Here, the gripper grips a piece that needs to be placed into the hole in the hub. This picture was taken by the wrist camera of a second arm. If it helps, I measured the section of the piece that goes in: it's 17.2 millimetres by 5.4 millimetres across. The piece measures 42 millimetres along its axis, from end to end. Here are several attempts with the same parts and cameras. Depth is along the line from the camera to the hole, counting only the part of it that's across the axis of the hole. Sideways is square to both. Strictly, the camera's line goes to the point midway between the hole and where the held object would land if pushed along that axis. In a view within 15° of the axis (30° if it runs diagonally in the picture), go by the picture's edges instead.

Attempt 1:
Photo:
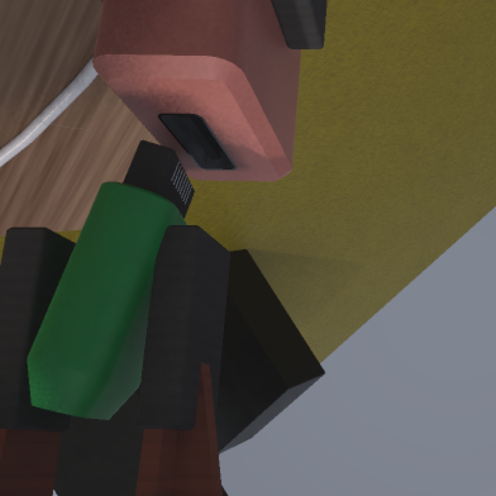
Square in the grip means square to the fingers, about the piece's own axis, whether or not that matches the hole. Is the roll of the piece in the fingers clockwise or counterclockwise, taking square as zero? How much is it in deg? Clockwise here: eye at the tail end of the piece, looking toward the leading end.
14 degrees clockwise

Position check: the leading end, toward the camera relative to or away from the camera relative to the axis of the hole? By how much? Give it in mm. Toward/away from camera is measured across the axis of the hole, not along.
3.6 mm away

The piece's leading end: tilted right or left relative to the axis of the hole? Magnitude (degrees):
12 degrees right
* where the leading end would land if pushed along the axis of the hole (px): (172, 148)
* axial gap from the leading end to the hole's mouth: 3.5 mm

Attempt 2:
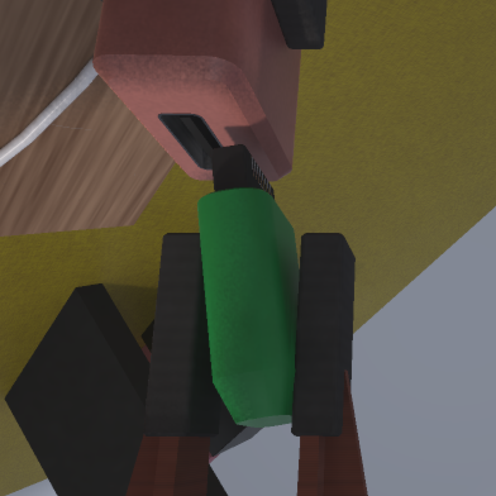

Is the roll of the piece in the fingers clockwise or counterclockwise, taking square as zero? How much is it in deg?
0 degrees

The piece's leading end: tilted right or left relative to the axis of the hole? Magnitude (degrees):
10 degrees left
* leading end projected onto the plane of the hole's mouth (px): (246, 148)
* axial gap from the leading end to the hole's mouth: 4.1 mm

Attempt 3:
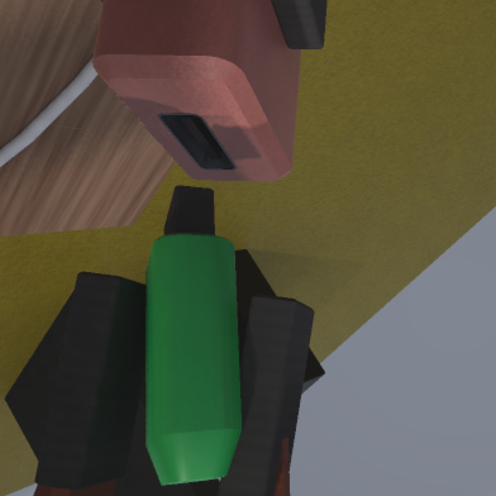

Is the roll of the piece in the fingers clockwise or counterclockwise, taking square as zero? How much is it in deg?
28 degrees clockwise

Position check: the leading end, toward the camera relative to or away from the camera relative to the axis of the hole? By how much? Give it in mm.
1.5 mm toward

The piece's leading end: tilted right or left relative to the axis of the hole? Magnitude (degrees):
7 degrees left
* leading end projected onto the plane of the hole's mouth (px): (196, 138)
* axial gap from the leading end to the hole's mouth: 12.4 mm

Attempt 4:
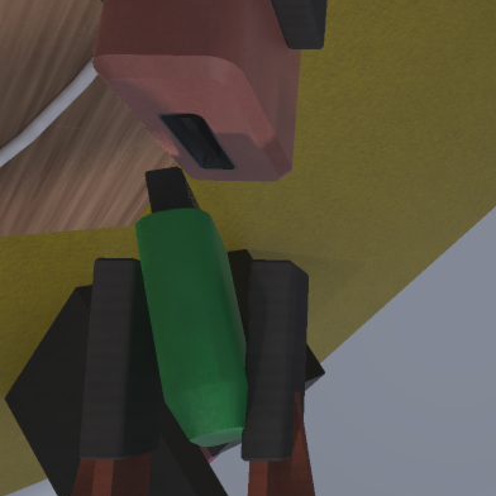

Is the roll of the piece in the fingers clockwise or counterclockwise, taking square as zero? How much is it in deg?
9 degrees clockwise

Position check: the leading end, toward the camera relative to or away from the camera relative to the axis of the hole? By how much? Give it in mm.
4.9 mm away

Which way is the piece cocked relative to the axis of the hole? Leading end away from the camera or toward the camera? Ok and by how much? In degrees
7 degrees away

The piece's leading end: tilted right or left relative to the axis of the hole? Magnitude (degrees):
15 degrees left
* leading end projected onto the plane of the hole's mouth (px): (180, 153)
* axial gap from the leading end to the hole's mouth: 7.5 mm

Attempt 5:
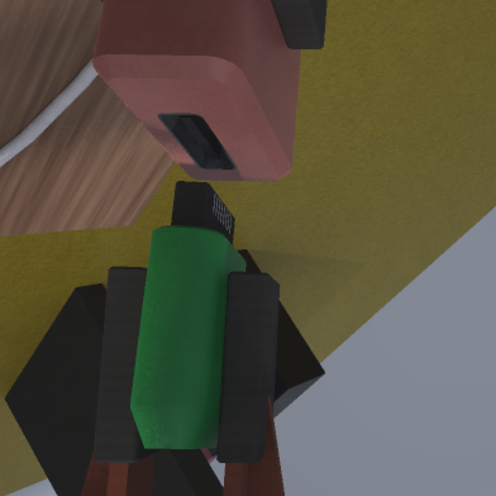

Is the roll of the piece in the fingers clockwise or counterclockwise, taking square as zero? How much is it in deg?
3 degrees counterclockwise

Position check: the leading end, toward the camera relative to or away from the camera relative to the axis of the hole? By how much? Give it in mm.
6.4 mm away

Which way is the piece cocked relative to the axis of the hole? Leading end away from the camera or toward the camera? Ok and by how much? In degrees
2 degrees toward

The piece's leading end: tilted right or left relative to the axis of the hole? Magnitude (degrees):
0 degrees
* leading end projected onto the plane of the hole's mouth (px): (212, 162)
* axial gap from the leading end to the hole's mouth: 7.3 mm

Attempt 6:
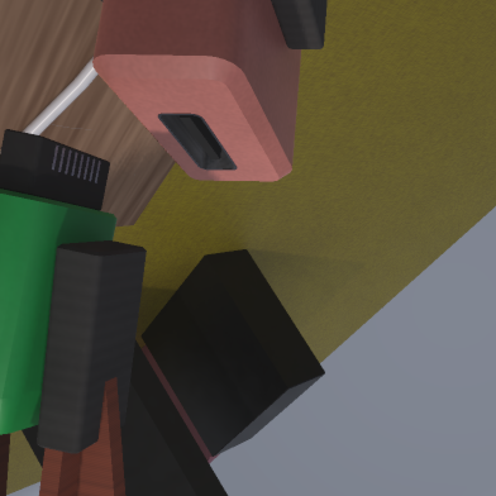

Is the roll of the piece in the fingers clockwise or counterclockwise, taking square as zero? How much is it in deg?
0 degrees

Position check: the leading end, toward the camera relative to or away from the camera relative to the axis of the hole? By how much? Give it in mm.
0.4 mm toward

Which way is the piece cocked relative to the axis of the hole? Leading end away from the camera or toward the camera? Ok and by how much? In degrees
19 degrees toward

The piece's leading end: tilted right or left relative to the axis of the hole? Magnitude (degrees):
2 degrees right
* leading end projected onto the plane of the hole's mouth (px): (68, 111)
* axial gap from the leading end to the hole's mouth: 5.9 mm

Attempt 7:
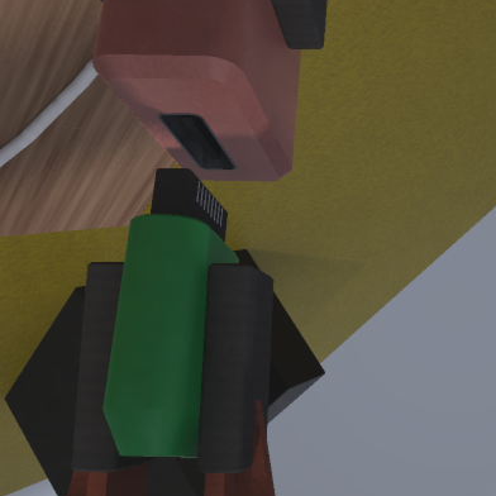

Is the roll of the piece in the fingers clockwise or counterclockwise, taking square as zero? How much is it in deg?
0 degrees

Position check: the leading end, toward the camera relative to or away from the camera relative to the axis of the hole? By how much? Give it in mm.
0.0 mm

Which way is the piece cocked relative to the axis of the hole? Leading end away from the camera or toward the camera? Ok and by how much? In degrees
0 degrees

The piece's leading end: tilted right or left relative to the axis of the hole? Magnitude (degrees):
0 degrees
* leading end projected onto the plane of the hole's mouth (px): (200, 144)
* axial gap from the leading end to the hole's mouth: 8.6 mm

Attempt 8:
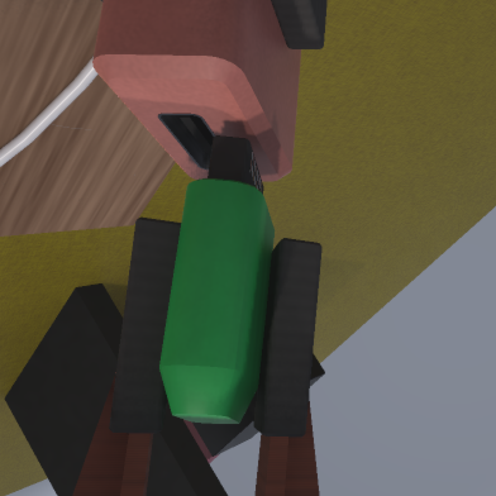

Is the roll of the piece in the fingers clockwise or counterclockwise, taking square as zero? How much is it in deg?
15 degrees counterclockwise

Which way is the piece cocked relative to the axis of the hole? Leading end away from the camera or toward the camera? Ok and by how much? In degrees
1 degree away

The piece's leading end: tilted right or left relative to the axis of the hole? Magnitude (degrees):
1 degree right
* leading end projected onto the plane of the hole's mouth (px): (242, 145)
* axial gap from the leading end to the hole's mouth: 3.3 mm
